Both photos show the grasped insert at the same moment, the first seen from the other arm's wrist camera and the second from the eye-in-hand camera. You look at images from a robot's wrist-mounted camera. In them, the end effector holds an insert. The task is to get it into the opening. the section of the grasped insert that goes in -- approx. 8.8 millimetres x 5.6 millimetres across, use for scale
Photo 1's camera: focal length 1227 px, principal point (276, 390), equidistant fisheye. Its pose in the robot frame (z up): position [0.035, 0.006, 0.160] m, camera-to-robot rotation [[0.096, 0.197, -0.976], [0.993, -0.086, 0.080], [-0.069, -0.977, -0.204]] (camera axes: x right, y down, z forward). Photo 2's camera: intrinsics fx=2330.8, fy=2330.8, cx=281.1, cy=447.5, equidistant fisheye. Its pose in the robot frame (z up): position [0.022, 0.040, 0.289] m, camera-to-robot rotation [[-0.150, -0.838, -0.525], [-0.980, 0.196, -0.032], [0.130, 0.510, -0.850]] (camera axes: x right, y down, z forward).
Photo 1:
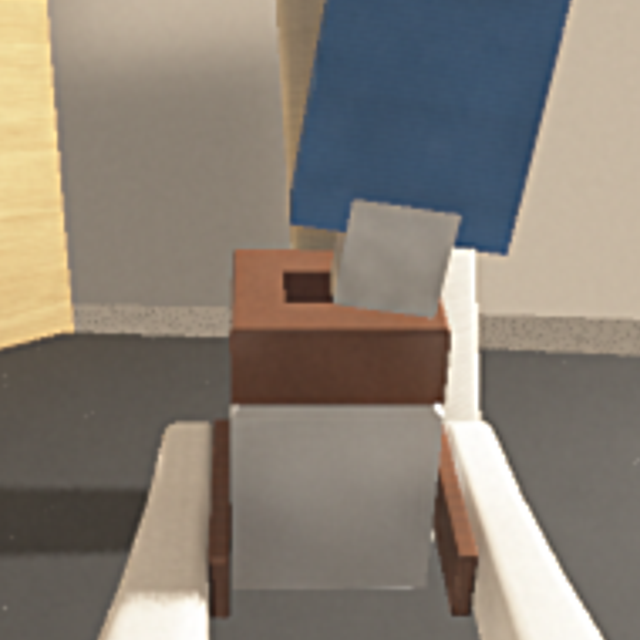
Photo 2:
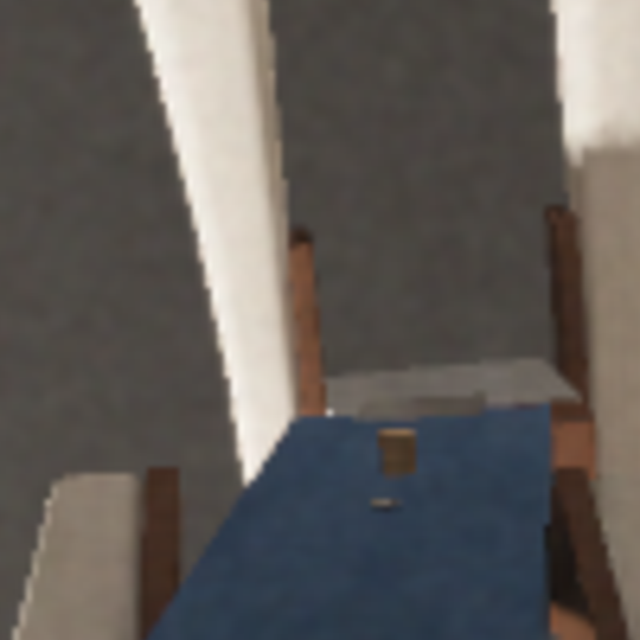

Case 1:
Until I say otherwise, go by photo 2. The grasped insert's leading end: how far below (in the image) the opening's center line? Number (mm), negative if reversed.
-8.3
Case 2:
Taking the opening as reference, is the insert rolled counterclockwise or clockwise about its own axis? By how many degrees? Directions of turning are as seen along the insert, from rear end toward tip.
Clockwise, 1°
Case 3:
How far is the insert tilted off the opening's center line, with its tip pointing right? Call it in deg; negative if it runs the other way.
8
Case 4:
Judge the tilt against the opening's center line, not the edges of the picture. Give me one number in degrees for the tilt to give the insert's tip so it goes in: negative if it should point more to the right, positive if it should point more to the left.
+8°
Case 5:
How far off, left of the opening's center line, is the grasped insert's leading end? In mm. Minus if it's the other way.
4.0
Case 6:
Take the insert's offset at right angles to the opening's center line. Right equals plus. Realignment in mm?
4.0 mm
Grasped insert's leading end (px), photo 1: (381, 295)
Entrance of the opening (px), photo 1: (336, 286)
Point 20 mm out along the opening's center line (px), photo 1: (344, 81)
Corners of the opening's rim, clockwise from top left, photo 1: (282, 270), (385, 271), (392, 303), (284, 303)
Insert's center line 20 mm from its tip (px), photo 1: (429, 77)
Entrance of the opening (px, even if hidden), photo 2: (475, 534)
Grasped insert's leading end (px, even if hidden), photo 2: (427, 434)
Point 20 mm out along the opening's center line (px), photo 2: (507, 600)
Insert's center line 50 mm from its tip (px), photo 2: (378, 589)
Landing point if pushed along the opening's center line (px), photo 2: (423, 426)
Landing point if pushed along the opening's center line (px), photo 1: (379, 332)
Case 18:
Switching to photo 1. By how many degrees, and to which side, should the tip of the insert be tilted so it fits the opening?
8° to the right
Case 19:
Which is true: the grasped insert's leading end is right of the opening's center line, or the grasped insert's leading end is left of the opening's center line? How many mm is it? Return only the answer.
Right, 4.1 mm
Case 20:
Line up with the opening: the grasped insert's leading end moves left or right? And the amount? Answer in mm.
Left, 4.1 mm
